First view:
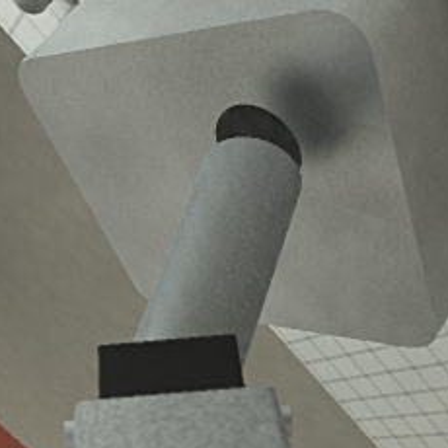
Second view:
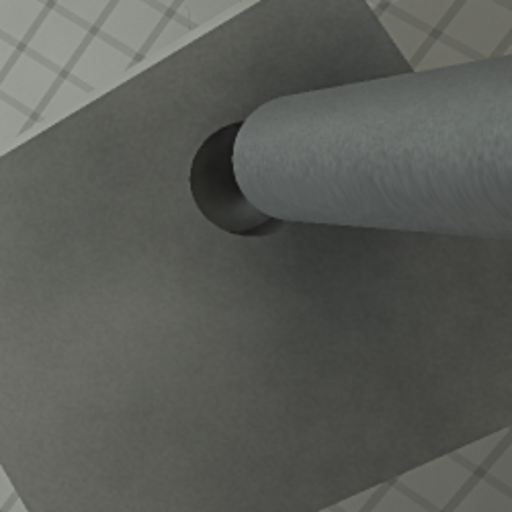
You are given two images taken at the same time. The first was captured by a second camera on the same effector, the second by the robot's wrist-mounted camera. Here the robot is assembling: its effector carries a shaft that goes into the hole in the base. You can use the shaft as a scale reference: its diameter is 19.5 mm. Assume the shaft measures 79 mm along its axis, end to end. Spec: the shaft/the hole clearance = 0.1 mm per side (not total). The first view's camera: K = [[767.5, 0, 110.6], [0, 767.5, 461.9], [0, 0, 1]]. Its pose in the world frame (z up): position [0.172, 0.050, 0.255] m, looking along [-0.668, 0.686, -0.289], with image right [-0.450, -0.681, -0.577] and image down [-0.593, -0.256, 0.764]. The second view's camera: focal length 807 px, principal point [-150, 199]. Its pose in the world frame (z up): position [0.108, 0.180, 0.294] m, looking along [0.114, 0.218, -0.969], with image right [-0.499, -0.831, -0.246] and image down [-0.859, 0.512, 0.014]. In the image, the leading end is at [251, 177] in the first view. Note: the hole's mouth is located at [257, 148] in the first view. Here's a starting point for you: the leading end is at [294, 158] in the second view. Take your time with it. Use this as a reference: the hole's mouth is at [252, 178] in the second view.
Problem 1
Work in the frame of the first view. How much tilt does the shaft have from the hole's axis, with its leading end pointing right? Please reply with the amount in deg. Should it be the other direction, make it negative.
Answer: -15
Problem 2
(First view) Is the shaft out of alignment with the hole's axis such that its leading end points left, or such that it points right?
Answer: left
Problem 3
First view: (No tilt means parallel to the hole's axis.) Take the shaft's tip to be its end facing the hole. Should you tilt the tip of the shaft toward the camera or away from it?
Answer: toward
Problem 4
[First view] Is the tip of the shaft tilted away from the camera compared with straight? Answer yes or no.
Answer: yes
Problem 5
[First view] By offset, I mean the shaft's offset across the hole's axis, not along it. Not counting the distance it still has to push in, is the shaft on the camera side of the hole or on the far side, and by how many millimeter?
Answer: On the camera side, 4 mm.
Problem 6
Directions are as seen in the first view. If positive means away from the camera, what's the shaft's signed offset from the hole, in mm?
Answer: -4 mm
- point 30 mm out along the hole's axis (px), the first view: [174, 251]
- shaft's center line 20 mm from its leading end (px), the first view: [221, 260]
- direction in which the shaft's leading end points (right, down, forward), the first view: [0.33, -0.88, 0.34]
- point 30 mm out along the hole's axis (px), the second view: [306, 175]
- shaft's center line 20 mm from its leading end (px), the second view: [383, 153]
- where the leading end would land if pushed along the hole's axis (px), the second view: [277, 160]
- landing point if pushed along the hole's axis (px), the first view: [276, 145]
